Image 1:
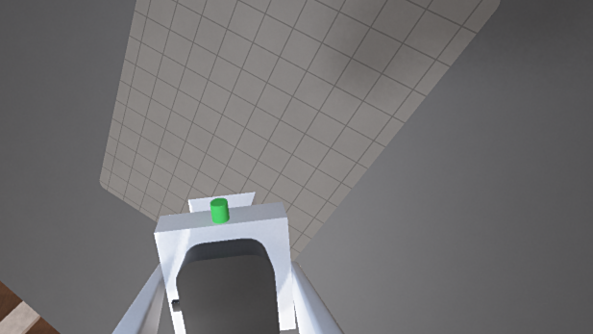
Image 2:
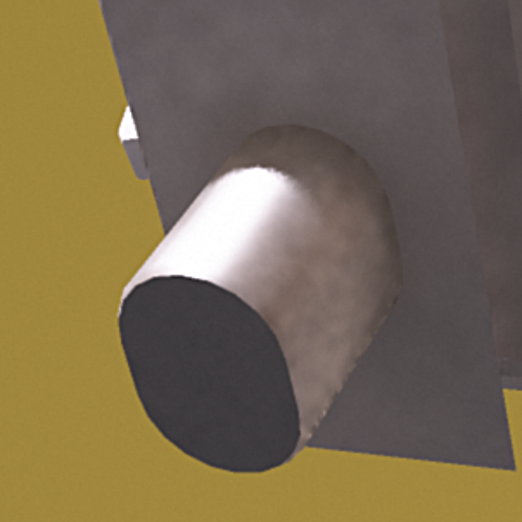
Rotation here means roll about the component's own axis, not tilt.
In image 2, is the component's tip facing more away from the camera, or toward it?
Toward
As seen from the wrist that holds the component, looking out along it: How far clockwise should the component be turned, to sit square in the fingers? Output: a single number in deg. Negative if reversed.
7
